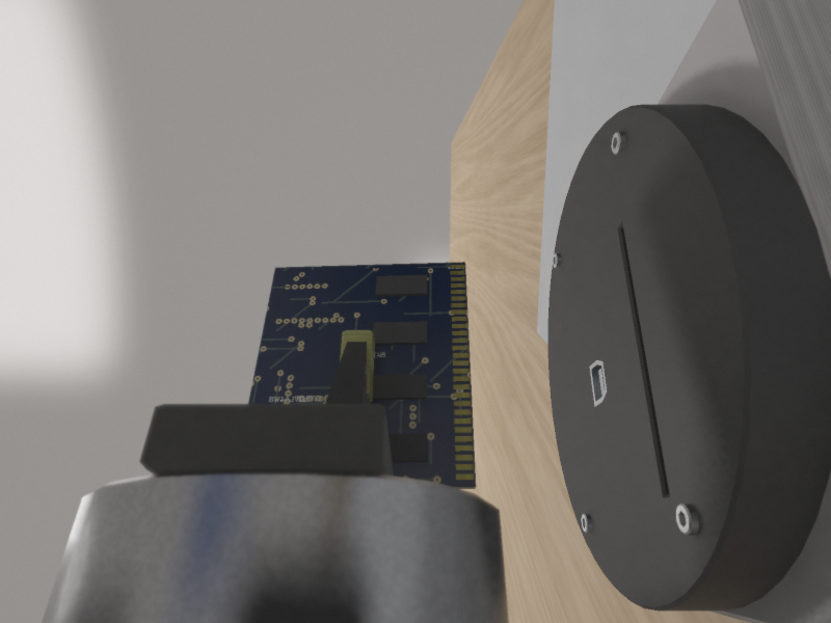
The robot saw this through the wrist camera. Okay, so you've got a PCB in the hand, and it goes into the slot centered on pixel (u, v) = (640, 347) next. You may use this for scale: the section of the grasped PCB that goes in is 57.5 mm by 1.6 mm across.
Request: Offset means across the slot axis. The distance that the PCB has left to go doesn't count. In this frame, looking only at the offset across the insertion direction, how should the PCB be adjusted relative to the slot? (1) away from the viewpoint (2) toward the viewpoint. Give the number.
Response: 2
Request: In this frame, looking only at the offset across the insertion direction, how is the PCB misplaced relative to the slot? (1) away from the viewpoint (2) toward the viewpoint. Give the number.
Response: 1
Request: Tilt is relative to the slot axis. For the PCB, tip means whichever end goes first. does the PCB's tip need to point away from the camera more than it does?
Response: yes
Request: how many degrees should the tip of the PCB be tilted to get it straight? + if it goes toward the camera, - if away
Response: -4°
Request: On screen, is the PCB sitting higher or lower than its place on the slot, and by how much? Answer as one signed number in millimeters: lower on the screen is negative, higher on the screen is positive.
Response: -3.2 mm
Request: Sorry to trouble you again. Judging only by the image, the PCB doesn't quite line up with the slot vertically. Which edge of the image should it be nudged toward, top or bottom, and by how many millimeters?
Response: Top, 3.2 mm
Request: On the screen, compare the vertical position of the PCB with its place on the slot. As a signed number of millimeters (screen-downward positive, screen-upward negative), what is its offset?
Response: +3.2 mm
